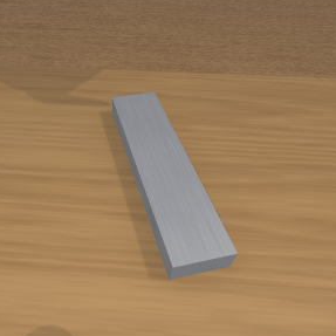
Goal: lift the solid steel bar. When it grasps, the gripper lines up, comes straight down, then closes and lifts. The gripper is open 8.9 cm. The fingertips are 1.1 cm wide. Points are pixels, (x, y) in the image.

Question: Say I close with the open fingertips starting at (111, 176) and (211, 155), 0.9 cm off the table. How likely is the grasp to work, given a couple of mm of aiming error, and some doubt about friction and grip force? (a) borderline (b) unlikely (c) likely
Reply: c
